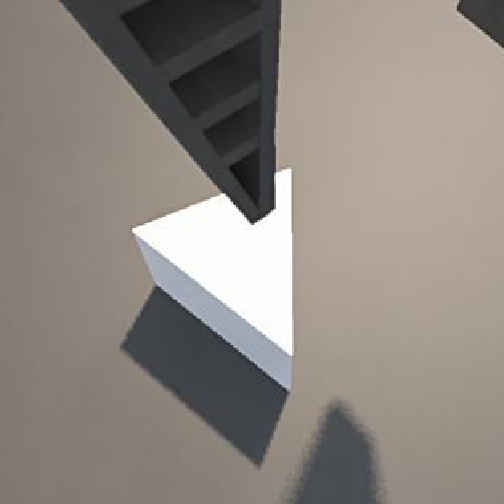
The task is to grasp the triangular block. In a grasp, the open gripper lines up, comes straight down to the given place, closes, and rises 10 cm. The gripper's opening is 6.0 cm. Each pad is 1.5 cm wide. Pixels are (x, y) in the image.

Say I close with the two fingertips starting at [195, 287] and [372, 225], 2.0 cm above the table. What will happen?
A finger hits the triangular block on the way in.
